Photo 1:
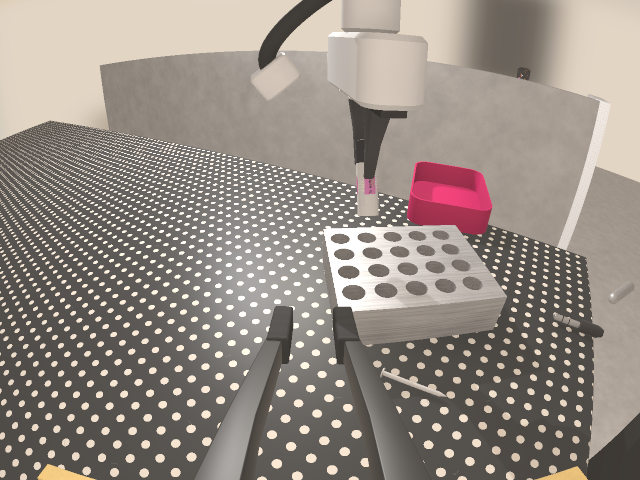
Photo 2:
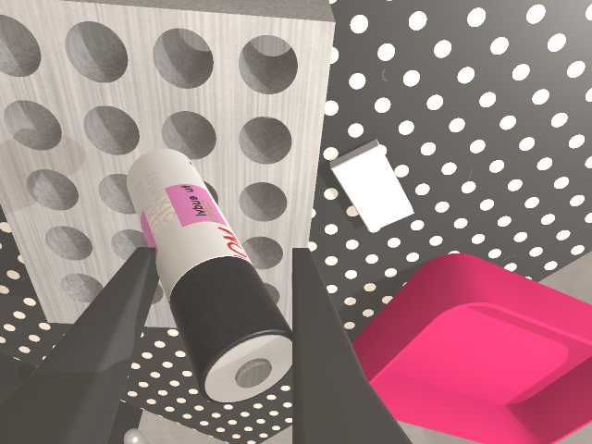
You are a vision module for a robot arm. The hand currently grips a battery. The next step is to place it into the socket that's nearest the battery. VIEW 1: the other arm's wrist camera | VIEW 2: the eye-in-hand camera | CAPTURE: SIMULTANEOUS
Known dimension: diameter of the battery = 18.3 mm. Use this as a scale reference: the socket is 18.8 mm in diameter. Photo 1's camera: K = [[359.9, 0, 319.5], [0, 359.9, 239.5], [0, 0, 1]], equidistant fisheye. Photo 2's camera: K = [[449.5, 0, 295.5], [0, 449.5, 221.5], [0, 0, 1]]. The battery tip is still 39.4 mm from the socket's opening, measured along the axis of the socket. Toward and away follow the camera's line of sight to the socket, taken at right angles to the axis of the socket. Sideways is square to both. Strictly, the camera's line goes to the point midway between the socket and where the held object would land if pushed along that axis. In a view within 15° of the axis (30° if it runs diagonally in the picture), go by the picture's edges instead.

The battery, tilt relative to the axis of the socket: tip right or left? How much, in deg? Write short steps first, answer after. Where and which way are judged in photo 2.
Tip at (161, 178)
50 mm back along its center line: (223, 308)
If it were straight, that would be at (99, 325)
The difference has a component of 107.8 px right
At about 5.42 px/mm, that's 107.8 / 5.42 = 19.9 mm
Its rear end leans asin(19.9 / 50) = 23° that way, so its tip points left
Final answer: 23° left
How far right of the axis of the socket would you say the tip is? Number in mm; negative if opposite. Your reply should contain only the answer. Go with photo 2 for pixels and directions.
-2.8
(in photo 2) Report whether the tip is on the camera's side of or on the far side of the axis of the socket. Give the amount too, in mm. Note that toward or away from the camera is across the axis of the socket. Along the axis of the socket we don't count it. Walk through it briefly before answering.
Photo 2: tip at (161, 178), socket at (189, 136)
Photo 1: tip at (368, 215), socket at (372, 252)
Let g be the gap along the axis, d the offset away from photo 2's camera, and s the offset to the right in photo 2
s ≈ -2.8 mm
In photo 2 it looks 13.4 mm out along the axis: 0.49 g + 0.87 d + 0.01 s = 13.4
In photo 1 it looks 31.6 mm out along the axis: 0.83 g - 0.07 d + 0.56 s = 31.6
Solving: g = 39.4 mm, d = -6.8 mm
Final answer: 6.8 mm to the camera's side
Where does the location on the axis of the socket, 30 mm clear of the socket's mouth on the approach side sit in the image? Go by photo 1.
(375, 224)
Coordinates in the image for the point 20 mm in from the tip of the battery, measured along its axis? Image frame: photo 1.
(367, 192)
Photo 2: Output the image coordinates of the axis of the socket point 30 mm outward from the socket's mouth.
(171, 183)
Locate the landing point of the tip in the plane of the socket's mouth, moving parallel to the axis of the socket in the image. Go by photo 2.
(188, 116)
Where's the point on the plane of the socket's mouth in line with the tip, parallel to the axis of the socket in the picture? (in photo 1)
(364, 253)
